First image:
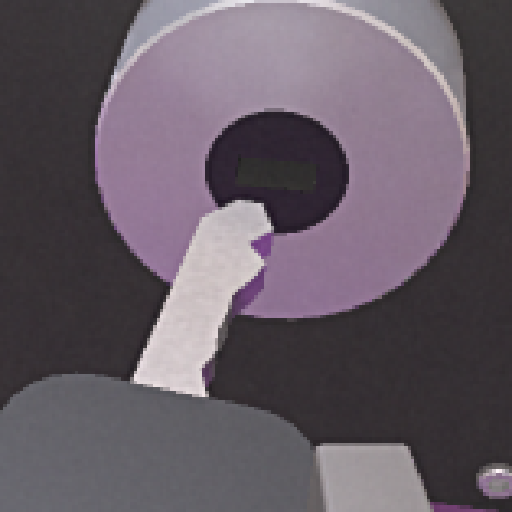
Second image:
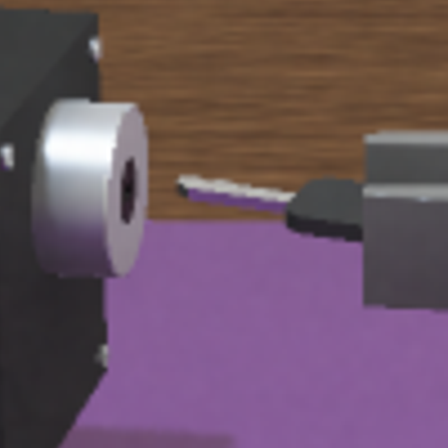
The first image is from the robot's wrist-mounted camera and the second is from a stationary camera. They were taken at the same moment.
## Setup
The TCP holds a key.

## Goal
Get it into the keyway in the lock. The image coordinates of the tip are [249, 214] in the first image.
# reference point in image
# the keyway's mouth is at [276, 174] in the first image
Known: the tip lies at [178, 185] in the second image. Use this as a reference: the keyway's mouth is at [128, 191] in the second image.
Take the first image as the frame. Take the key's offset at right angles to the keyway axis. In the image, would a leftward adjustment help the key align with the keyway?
No
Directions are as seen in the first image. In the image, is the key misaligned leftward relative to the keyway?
Yes
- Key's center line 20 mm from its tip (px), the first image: [184, 383]
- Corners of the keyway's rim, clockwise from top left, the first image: [238, 156], [317, 163], [314, 192], [235, 184]
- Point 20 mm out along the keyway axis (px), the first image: [255, 319]
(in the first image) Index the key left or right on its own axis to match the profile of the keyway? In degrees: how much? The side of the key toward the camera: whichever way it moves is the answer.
0°
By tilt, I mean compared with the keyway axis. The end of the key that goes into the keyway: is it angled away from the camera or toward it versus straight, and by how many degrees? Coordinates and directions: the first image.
Toward the camera, 3°
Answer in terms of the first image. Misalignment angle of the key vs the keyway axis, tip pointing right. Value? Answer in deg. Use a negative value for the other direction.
+7
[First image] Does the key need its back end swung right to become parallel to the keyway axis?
Yes
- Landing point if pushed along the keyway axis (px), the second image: [125, 182]
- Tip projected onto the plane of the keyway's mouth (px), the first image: [260, 149]
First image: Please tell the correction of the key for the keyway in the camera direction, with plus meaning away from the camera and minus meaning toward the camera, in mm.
+2.2 mm
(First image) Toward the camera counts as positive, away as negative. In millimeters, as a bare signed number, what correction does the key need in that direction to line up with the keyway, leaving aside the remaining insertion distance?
-2.2
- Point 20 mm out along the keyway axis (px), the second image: [235, 197]
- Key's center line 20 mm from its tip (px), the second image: [282, 200]
